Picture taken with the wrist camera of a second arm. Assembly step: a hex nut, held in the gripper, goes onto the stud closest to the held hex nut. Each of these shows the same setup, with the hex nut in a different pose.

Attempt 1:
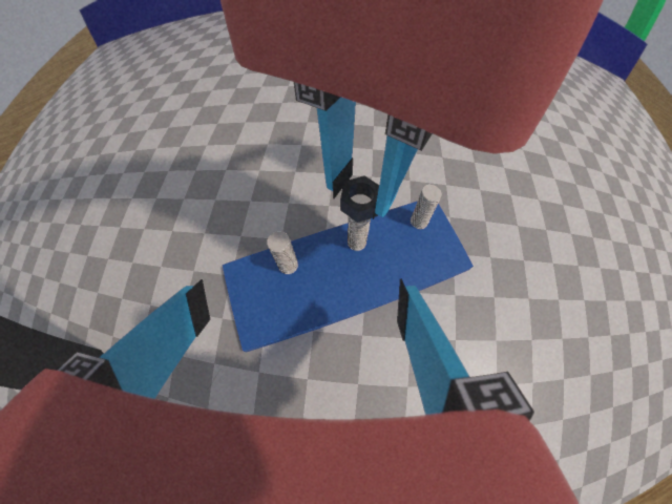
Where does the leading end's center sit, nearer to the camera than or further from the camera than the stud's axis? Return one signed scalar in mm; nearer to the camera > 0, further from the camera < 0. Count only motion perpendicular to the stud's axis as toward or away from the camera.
-4.2

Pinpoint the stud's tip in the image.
[359, 214]

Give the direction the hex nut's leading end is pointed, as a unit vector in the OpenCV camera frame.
[0.01, 0.41, 0.91]

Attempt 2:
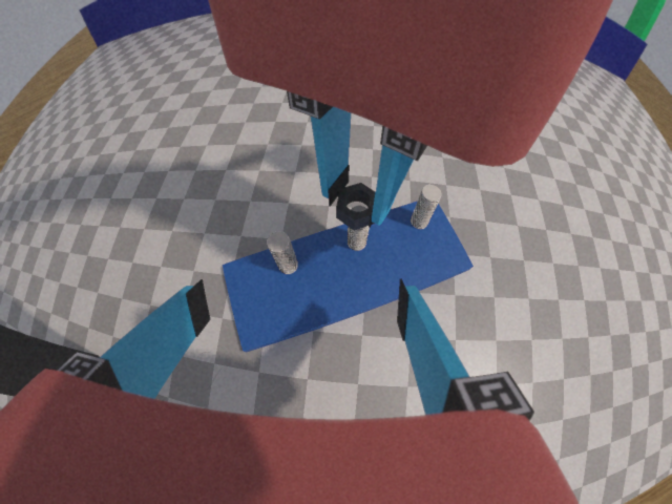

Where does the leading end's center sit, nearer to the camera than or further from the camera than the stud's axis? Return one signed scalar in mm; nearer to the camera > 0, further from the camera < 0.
2.0

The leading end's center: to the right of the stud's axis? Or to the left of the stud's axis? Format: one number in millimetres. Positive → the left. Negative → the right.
2.1

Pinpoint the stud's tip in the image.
[359, 214]

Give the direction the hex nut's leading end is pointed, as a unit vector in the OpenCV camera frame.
[0.01, 0.41, 0.91]

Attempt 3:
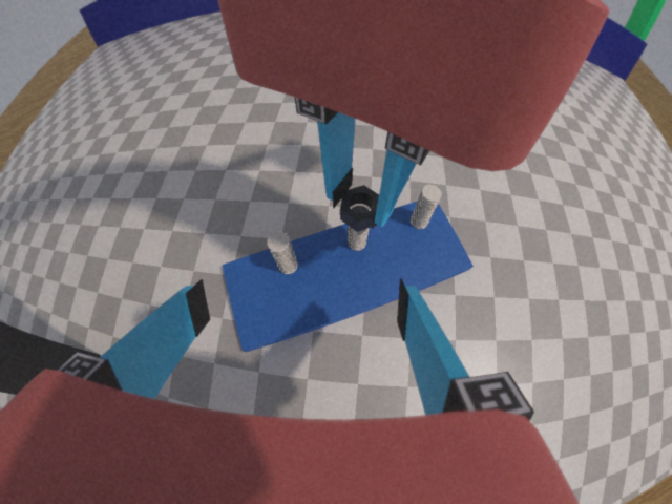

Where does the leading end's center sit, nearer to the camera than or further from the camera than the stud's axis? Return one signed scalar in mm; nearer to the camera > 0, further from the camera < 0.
0.1

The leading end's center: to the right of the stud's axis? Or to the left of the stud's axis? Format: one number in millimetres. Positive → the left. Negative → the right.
-0.2

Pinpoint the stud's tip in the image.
[359, 214]

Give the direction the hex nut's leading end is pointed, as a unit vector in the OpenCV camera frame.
[0.02, 0.41, 0.91]

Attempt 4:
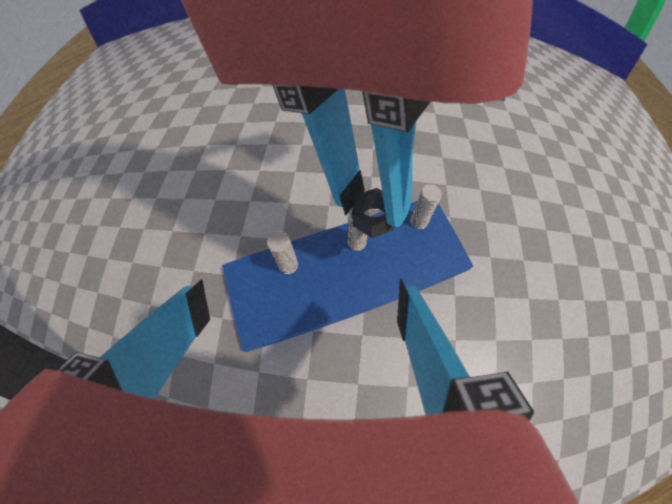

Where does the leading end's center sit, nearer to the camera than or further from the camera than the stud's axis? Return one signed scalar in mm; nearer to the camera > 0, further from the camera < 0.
10.2

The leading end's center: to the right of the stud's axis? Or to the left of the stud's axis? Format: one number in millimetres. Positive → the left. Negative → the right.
-10.1

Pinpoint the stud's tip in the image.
[359, 214]

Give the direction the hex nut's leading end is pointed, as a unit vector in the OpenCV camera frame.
[0.11, 0.50, 0.86]

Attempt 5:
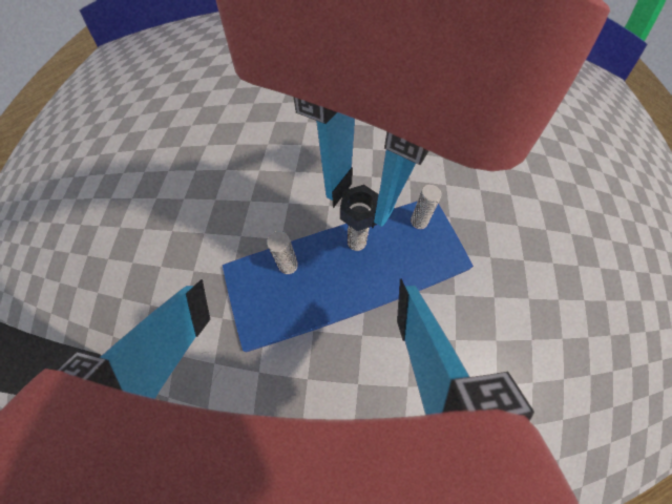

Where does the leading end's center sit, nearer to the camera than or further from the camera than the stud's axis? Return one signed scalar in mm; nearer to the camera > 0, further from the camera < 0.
0.0

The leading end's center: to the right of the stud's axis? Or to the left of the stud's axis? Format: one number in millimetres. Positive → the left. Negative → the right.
0.0

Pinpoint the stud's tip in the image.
[359, 214]

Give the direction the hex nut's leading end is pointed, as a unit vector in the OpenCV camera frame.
[0.01, 0.41, 0.91]

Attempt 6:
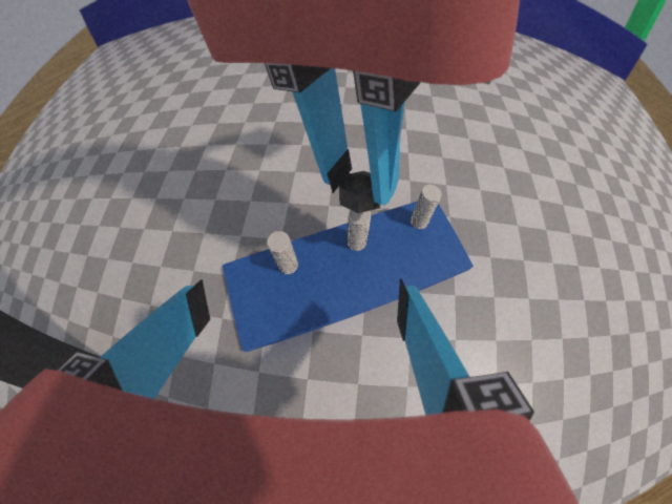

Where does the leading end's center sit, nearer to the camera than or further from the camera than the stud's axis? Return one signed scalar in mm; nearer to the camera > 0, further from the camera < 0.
0.1

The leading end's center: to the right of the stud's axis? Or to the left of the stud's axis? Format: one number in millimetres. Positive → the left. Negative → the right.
0.0

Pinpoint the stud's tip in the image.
[359, 214]

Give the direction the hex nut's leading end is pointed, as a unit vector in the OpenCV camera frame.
[0.05, 0.71, 0.71]
